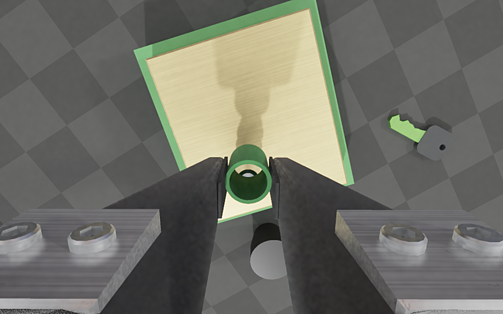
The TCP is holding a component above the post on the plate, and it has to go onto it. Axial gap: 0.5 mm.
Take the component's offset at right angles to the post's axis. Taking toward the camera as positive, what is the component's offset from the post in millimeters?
8.4 mm
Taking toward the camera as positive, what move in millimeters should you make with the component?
-8.4 mm
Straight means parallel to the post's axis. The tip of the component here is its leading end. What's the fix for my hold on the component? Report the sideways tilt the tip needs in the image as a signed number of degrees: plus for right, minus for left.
-2°
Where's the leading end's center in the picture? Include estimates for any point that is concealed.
[248, 162]
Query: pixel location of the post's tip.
[247, 180]
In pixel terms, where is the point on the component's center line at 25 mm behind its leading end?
[248, 181]
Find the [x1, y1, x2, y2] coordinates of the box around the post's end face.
[236, 169, 259, 190]
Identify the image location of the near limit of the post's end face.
[246, 169]
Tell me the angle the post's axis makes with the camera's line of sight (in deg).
20°
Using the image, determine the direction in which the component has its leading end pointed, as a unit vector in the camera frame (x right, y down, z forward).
[0.00, -0.26, 0.96]
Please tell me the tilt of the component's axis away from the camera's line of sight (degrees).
16°
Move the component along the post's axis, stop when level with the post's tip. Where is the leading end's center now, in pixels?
[248, 161]
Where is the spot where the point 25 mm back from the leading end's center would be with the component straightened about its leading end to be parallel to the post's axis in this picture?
[251, 182]
